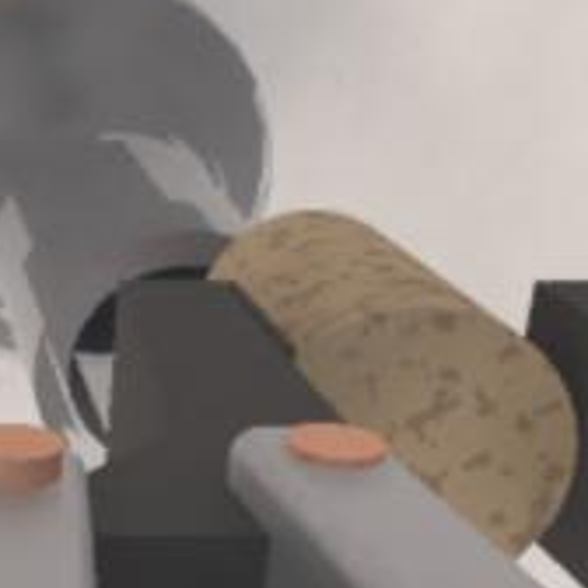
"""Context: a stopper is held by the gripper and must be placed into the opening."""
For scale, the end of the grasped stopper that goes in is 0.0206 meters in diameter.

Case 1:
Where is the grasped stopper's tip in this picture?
[304, 311]

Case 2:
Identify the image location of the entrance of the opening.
[177, 369]

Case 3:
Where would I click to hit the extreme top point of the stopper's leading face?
[317, 209]

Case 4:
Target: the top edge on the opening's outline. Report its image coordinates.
[188, 265]

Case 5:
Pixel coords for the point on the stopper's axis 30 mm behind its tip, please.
[381, 420]

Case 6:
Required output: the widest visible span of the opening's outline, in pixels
223 px

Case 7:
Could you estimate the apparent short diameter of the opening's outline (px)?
195 px

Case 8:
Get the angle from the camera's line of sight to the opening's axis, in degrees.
26.1 degrees

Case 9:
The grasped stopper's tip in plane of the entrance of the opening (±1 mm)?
no

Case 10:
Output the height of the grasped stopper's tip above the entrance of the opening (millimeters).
5.1 mm

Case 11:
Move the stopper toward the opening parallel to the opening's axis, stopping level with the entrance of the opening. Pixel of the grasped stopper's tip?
[288, 292]

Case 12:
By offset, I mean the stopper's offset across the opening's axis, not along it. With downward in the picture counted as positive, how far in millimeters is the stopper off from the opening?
-8.0 mm

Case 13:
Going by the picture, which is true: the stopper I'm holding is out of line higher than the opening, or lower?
higher

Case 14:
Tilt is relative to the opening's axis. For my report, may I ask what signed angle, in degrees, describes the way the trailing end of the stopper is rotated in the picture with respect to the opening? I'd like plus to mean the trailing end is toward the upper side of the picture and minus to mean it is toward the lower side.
+4.5°

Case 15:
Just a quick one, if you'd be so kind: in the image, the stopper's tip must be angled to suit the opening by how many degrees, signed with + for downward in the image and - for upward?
-4.5°

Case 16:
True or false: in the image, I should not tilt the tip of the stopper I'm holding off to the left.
False

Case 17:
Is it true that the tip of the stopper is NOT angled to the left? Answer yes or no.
yes

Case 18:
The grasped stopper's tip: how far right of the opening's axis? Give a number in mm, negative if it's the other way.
+9.9

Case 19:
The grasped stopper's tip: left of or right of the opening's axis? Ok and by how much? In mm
right, 9.9 mm
